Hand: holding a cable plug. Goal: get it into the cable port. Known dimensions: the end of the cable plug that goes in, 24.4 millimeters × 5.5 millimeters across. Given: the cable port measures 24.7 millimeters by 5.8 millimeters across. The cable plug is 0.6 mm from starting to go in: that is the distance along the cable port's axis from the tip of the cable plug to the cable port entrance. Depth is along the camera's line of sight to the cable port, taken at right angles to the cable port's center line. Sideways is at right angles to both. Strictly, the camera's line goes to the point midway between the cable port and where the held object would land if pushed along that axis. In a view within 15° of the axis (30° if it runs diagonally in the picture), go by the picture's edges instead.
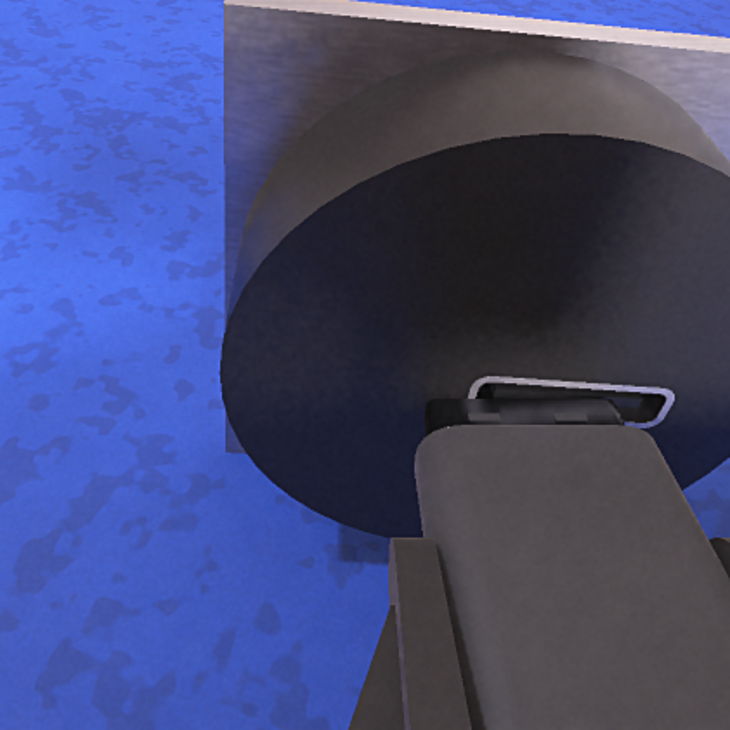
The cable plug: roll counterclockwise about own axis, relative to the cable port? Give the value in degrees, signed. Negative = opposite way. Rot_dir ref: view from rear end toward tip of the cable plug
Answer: 5
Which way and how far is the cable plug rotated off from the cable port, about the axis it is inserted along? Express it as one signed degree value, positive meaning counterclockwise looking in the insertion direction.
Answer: +5°
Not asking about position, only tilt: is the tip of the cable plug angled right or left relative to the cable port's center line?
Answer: Left
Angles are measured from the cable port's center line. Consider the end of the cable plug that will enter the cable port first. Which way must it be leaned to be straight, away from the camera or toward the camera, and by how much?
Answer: Toward the camera, 7°
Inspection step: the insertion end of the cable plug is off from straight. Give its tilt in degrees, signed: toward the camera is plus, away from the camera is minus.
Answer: -7°
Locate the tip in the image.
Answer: (517, 413)
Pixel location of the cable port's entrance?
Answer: (569, 402)
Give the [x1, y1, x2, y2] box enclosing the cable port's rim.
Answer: [475, 382, 665, 422]
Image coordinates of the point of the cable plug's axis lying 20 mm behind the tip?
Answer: (558, 536)
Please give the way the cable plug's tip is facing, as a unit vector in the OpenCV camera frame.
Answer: [0.00, -0.54, 0.84]
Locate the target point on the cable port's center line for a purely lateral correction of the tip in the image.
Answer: (570, 406)
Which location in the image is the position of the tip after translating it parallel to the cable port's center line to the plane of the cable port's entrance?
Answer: (517, 410)
